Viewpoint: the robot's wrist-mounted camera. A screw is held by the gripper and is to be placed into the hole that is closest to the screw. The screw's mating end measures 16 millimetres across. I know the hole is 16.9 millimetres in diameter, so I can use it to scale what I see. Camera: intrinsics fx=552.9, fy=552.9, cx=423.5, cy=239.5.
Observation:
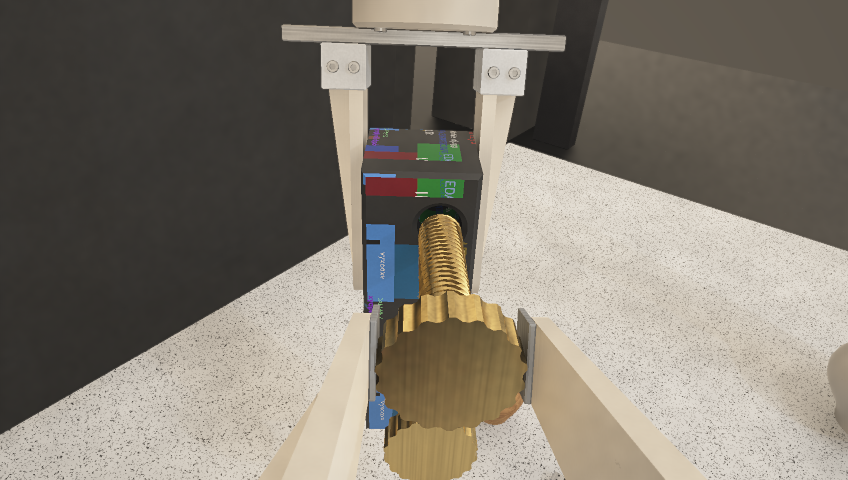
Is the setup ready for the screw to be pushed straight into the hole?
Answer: Yes. It's lined up and straight, so slide it straight in.
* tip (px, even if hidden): [439, 231]
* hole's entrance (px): [439, 228]
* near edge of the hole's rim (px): [438, 208]
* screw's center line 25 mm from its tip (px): [442, 269]
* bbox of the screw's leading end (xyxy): [420, 214, 459, 248]
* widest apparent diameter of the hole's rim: 45 px
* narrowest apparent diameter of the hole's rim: 39 px
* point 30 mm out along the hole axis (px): [443, 273]
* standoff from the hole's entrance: 2.7 mm
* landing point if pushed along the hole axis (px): [439, 228]
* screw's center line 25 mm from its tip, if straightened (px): [442, 269]
